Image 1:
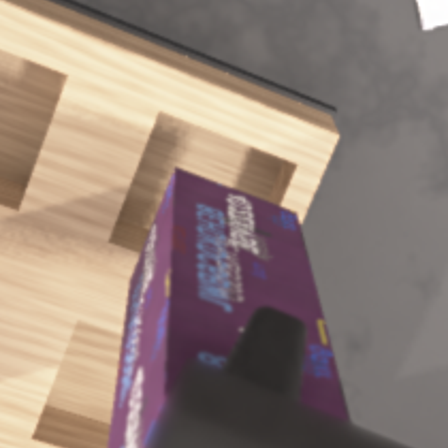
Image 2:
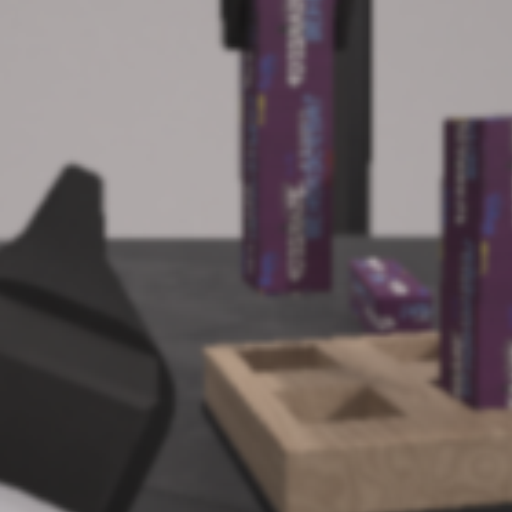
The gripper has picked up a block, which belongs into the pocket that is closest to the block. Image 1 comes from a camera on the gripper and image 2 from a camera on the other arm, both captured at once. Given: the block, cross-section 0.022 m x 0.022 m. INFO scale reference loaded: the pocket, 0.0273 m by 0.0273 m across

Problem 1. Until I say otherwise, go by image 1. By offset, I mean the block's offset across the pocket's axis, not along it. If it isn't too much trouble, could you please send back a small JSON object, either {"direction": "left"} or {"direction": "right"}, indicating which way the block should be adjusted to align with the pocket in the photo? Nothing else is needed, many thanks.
{"direction": "left"}
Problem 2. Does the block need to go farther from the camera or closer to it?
Closer to the camera, by 1 mm.
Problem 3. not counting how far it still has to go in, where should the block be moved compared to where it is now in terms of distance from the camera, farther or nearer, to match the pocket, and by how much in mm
nearer, 1 mm
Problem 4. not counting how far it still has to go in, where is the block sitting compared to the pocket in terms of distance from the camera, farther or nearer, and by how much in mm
farther, 1 mm
